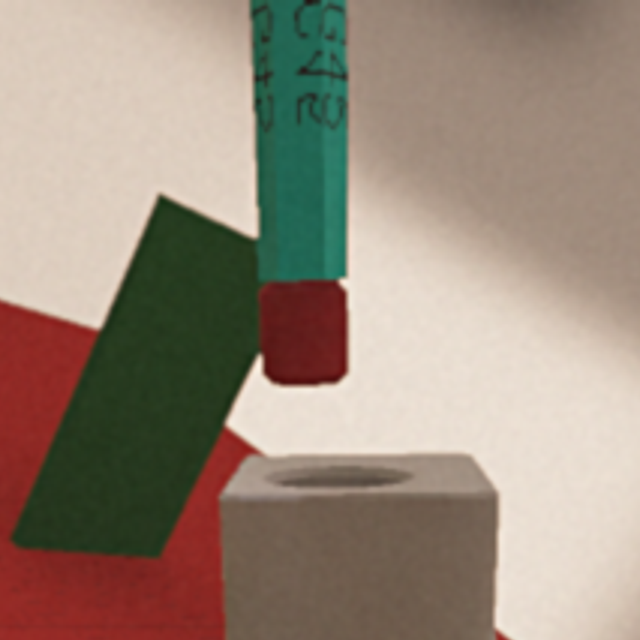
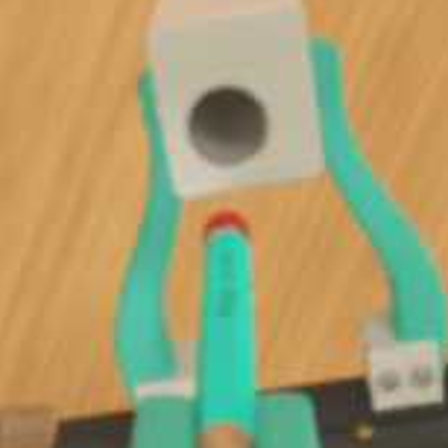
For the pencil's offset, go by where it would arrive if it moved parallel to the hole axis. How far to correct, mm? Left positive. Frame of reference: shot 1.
-3.3 mm
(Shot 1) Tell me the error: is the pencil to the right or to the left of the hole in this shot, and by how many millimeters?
To the left, 3.3 millimeters
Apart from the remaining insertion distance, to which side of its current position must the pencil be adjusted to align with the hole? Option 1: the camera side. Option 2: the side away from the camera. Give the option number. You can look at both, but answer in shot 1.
2
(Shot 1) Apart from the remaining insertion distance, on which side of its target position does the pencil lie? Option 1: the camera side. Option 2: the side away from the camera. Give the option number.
1
